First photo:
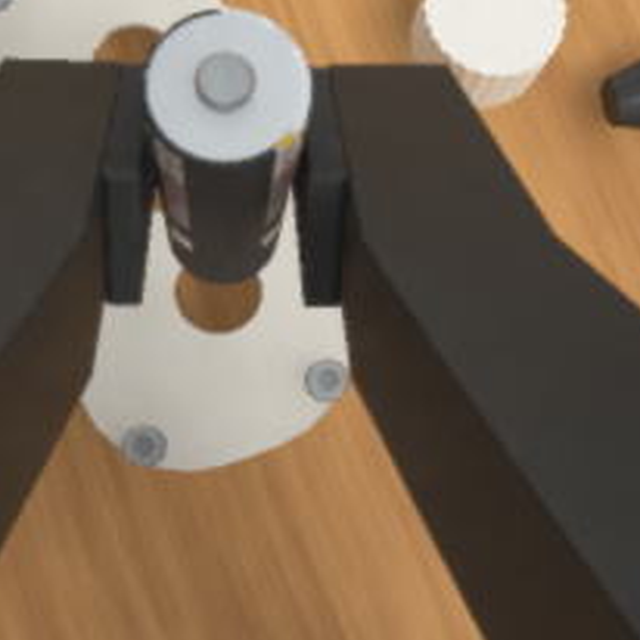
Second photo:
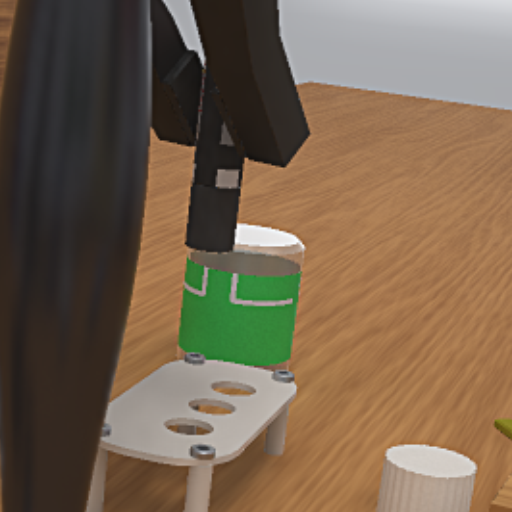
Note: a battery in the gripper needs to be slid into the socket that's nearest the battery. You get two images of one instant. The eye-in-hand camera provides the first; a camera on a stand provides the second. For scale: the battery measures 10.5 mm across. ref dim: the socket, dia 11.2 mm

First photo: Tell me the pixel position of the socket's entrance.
(218, 290)

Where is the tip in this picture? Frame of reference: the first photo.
(223, 231)

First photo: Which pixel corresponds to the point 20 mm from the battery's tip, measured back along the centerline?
(224, 181)

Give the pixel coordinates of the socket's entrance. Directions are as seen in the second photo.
(188, 426)

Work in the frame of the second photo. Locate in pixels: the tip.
(209, 248)

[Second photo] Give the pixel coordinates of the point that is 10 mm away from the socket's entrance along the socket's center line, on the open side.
(193, 383)

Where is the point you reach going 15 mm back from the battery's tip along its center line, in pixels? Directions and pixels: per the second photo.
(217, 178)

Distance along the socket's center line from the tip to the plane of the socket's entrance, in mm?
40.8 mm

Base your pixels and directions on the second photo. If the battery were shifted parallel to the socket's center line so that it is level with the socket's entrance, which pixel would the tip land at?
(189, 427)

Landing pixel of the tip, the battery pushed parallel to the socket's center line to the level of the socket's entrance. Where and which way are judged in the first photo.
(222, 295)

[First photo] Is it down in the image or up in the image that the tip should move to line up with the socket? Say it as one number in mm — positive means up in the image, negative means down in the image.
0.6

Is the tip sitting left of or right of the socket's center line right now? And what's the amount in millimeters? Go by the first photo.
0.5 mm right
